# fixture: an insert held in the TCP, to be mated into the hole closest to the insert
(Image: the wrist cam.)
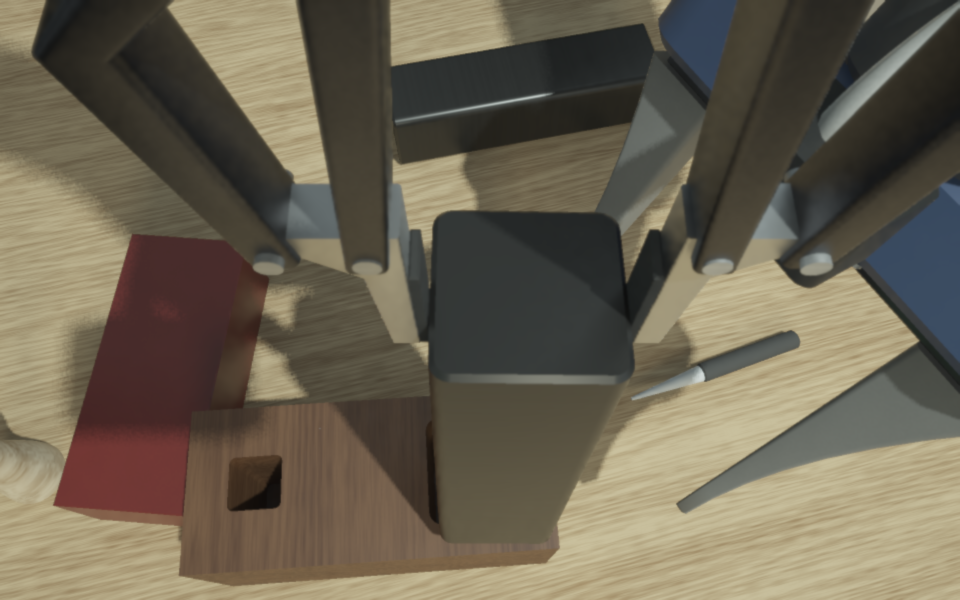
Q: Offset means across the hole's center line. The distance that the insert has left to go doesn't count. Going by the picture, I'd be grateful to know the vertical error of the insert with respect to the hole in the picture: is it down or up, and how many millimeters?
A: Down, 9.8 mm
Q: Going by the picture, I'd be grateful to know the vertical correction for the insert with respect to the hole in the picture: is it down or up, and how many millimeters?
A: Up, 9.8 mm
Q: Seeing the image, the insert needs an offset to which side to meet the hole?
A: The left
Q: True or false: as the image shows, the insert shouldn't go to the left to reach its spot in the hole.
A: False
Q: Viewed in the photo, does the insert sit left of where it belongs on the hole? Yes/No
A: No
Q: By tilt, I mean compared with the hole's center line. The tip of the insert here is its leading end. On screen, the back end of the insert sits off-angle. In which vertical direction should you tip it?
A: Down
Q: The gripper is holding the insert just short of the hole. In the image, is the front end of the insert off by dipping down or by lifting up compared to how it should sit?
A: down
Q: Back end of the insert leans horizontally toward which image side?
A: Right
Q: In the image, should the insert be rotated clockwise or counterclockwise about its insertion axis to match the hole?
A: counterclockwise
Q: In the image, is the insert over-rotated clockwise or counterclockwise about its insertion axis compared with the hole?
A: clockwise
